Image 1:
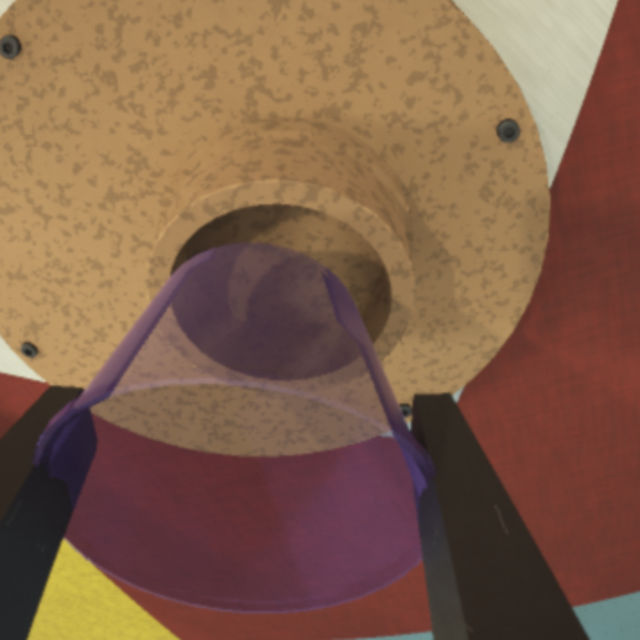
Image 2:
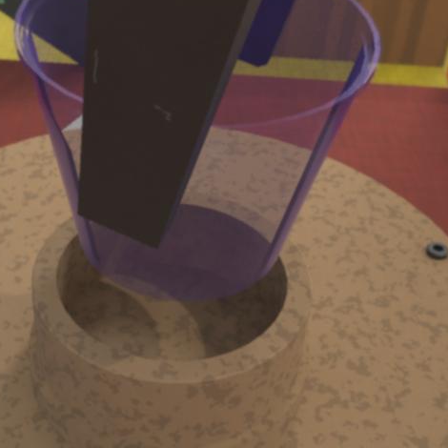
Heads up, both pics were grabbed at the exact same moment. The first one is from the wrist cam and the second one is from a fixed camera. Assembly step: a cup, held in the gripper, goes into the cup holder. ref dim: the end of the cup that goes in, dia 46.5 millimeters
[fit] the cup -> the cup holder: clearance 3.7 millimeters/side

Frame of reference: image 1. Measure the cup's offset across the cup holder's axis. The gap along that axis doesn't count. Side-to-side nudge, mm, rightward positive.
4.5 mm
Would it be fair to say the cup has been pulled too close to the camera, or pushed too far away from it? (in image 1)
pushed
